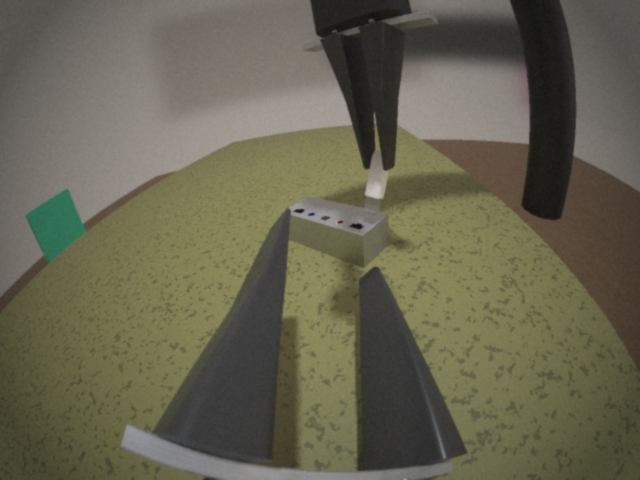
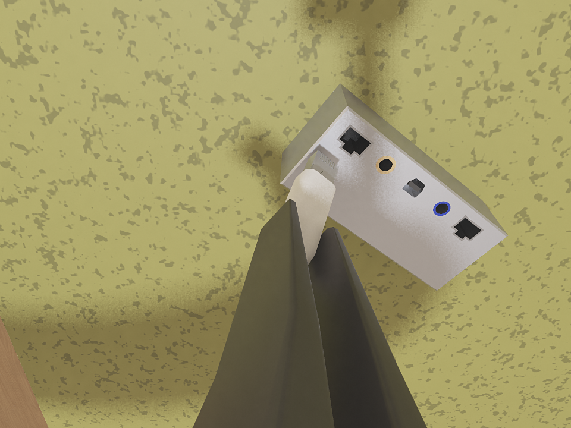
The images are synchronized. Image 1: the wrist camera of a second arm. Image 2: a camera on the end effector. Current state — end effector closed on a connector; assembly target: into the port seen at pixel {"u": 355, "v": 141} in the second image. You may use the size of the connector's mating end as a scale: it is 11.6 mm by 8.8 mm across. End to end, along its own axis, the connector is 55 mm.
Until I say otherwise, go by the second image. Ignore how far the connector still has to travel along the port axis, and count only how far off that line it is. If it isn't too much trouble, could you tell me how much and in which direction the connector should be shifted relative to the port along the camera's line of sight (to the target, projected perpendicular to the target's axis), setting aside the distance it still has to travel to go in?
2 mm toward the camera

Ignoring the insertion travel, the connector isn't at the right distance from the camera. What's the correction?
Bring it closer to the camera.

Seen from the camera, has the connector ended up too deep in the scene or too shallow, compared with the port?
Too deep

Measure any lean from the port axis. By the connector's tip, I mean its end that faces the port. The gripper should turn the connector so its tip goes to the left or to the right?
So the tip goes to the left.

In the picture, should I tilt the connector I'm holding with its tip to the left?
Yes

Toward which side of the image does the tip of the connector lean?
Right

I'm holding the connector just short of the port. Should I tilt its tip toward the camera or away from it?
Away from the camera.

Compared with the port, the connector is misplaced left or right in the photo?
Left

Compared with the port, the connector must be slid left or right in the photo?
Right

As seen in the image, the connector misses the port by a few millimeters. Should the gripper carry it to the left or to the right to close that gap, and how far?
To the right, 15 mm
